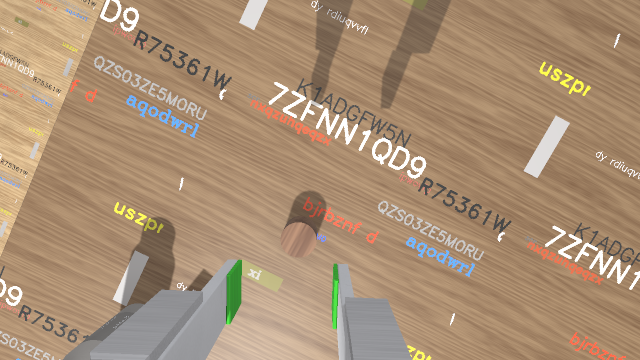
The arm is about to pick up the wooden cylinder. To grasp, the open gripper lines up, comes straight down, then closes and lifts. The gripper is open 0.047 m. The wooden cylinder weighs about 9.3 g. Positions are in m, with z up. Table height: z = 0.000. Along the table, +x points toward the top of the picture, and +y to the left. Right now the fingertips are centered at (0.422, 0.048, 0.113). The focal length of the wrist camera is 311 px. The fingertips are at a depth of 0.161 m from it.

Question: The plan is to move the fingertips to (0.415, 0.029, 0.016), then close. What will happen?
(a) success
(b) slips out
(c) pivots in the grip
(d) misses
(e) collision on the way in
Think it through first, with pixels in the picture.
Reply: Open fingertips: (296, 239) and (353, 242)
Their height above the table: 0.016 m
Way in: a finger hits the wooden cylinder at (294, 255).
Answer: e
